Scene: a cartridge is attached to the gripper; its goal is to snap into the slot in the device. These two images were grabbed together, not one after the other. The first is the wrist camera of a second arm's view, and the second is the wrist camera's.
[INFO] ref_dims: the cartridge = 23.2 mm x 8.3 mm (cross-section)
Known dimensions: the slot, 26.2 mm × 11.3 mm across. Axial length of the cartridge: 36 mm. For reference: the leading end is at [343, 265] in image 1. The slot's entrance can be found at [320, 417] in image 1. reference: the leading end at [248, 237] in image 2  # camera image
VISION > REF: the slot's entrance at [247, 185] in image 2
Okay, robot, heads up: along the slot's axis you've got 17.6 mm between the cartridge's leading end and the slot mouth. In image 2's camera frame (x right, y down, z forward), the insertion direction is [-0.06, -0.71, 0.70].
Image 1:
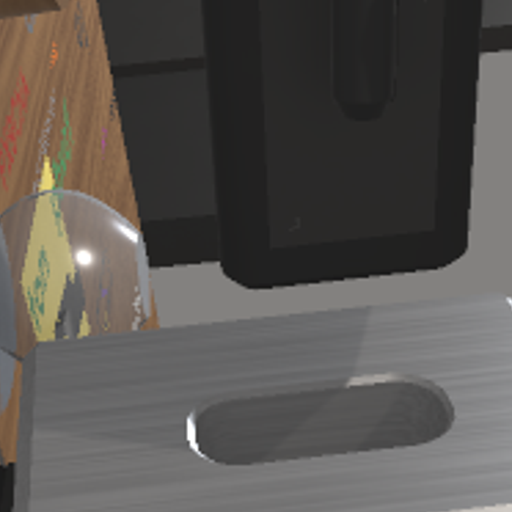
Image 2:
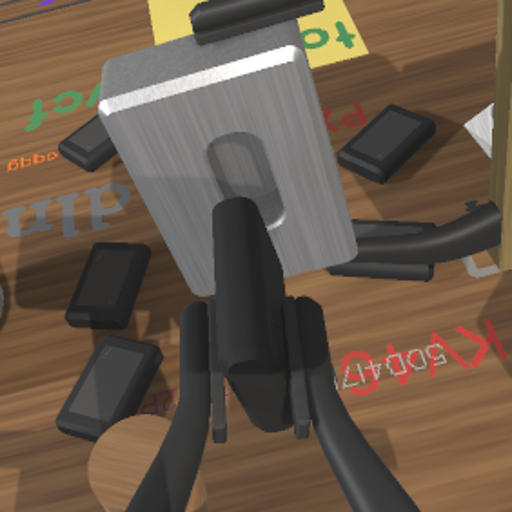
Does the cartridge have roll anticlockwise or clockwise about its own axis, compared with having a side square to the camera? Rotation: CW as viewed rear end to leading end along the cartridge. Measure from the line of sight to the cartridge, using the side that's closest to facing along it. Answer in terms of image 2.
anticlockwise

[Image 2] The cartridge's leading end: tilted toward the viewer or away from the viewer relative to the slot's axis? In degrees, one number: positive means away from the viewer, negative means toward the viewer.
0

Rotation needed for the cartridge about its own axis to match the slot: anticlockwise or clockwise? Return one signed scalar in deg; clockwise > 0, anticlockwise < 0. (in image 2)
1

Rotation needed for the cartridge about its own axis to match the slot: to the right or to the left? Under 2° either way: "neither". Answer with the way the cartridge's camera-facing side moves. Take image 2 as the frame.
neither

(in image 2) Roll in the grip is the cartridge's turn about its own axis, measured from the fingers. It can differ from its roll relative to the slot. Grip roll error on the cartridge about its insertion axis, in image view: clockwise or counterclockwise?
counterclockwise

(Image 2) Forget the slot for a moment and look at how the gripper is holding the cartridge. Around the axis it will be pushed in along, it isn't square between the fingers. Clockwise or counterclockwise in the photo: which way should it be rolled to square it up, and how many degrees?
clockwise, 17 degrees

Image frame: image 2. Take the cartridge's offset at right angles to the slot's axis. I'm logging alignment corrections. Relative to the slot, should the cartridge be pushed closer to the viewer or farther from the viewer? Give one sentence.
It should be pushed farther from the viewer.

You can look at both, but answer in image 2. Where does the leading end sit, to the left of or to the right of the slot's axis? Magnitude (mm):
left, 0.7 mm

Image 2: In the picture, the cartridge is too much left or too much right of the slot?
Too much left
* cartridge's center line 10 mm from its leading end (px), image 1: [342, 168]
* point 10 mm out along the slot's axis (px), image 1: [319, 336]
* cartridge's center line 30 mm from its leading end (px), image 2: [259, 368]
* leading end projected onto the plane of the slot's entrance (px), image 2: [242, 177]
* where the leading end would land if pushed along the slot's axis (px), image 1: [343, 413]
